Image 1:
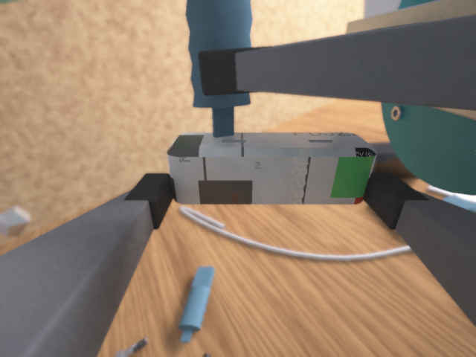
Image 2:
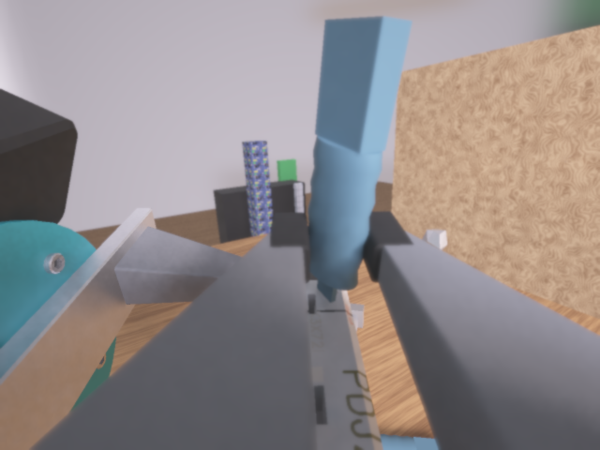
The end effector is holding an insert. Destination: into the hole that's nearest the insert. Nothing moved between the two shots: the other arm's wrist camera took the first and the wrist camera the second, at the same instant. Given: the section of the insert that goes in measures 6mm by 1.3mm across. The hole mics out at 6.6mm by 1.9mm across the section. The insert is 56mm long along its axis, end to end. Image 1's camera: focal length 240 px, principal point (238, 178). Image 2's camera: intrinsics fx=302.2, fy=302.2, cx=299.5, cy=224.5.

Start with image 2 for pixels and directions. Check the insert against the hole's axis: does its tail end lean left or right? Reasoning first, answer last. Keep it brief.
Tip at (325, 294)
50 mm back along its center line: (358, 65)
If it were straight, that would be at (338, 65)
The difference has a component of 21.0 px right
At about 6.17 px/mm, that's 21.0 / 6.17 = 3.4 mm
Its tail end leans asin(3.4 / 50) = 4° that way, so its tip points left
Answer: right
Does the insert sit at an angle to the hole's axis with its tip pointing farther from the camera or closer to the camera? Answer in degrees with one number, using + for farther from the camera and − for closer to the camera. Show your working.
If it were straight, the insert would be seen about 47° from end-on
It's seen about 48° from end-on
Its tail end leans 48 - 47 = 1° farther from the camera, so its tip points closer to the camera
Answer: -1
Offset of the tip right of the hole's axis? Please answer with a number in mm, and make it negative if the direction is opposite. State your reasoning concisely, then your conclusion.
Tip at (325, 294), hole at (312, 303)
Gap along the axis ≈ 0.3 mm
Pushed straight in, it lands at (325, 295)
Its miss has a component of 13.2 px right
Scale that way ≈ 4.13 px/mm
Offset = 13.2 / 4.13 = 3.2 mm
Answer: 3.2
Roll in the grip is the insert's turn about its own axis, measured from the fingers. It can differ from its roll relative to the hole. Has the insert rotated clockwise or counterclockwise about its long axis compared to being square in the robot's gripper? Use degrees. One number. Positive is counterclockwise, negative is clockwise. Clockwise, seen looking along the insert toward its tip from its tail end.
30
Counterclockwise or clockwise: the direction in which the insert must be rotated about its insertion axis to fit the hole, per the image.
clockwise
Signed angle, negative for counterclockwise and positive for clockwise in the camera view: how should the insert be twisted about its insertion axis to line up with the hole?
30°
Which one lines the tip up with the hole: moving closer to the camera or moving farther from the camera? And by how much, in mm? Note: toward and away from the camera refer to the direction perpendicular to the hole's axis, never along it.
3.0 mm closer
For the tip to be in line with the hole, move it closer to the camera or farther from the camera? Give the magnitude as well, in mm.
3.0 mm closer
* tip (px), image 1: (223, 135)
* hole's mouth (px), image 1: (233, 141)
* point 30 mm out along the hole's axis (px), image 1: (231, 3)
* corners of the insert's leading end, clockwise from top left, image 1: (212, 136), (232, 134), (234, 135), (215, 137)
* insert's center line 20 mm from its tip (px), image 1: (221, 55)
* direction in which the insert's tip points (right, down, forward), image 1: [0.00, 0.91, 0.41]
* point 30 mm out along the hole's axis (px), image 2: (314, 187)
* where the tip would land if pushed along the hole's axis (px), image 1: (223, 136)
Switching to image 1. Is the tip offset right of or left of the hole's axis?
left
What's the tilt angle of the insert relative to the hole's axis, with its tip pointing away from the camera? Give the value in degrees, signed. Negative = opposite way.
-4
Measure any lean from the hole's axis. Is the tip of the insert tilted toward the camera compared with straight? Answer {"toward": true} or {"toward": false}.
{"toward": true}
